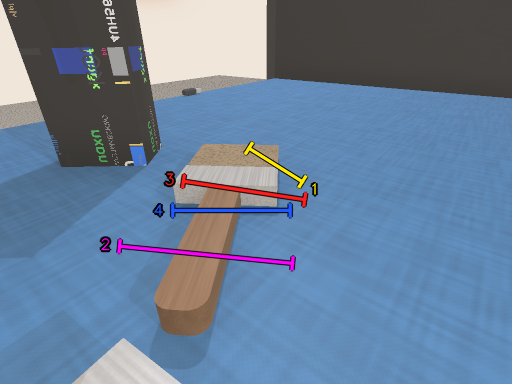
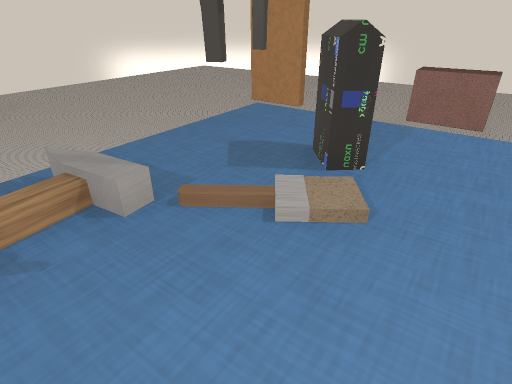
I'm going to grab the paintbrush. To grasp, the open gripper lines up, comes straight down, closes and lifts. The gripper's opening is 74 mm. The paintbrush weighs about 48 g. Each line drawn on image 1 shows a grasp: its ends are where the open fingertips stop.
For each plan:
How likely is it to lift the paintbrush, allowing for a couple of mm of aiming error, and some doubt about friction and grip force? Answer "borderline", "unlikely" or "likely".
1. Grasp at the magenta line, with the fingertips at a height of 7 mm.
likely
